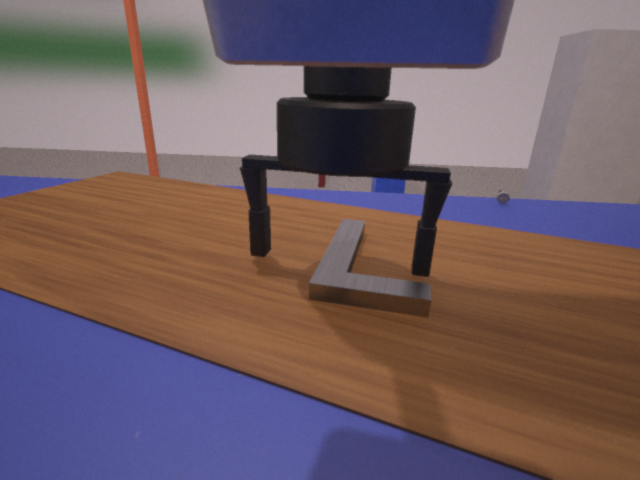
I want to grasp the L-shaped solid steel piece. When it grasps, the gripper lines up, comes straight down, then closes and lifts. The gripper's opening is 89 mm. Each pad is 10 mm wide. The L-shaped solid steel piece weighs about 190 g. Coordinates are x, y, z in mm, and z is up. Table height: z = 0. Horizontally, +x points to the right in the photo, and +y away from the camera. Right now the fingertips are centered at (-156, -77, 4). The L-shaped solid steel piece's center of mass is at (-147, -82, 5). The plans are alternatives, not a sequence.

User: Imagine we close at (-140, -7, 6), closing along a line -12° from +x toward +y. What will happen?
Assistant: The fingers miss it, and close on air.

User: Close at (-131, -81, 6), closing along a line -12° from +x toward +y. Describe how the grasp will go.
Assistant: It's held firmly, and lifts cleanly.

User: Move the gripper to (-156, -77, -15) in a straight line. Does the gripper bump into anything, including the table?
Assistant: Yes
